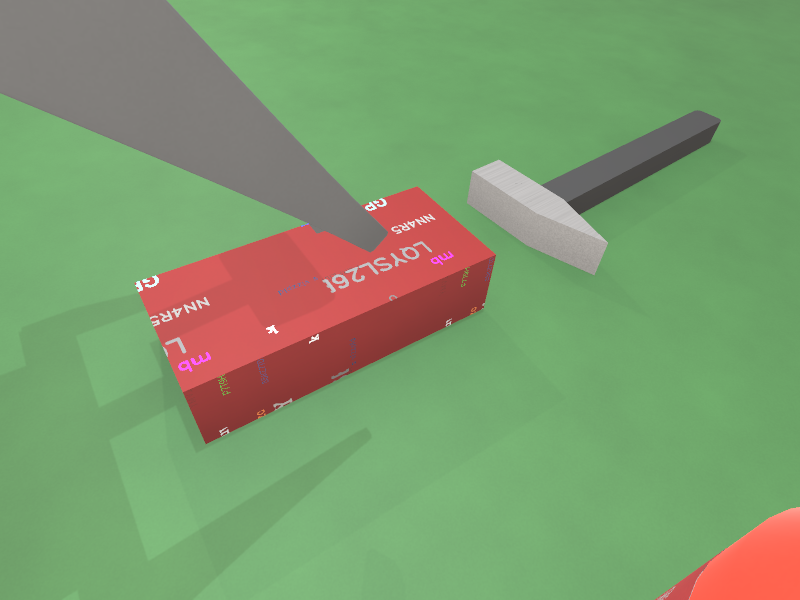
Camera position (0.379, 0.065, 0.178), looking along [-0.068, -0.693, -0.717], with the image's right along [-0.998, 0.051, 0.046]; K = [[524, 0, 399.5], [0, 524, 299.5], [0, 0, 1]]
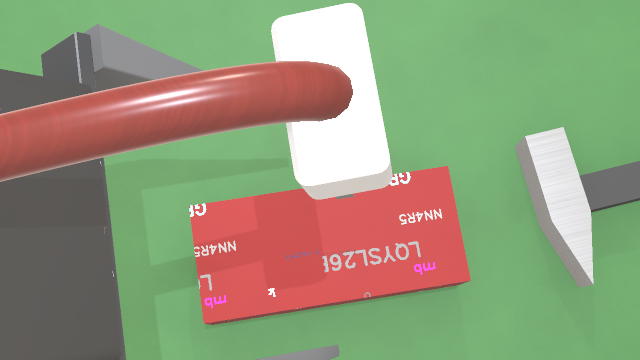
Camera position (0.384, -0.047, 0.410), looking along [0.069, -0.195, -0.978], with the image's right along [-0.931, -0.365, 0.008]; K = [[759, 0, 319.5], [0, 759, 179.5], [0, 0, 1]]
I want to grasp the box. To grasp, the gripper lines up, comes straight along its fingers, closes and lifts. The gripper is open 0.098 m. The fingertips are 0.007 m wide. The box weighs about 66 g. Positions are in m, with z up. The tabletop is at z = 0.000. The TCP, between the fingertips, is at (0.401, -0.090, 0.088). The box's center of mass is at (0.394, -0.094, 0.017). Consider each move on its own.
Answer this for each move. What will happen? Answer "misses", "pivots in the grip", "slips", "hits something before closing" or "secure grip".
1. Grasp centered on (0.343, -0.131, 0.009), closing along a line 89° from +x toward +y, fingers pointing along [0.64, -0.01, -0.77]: slips
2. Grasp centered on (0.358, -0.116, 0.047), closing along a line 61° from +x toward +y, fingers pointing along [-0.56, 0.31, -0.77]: misses
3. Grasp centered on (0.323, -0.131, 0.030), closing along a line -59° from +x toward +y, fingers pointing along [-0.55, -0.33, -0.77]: misses
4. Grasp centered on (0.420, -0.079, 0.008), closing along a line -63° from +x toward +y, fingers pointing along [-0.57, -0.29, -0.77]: secure grip
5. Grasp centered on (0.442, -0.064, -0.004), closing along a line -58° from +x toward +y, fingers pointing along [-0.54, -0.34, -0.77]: hits something before closing
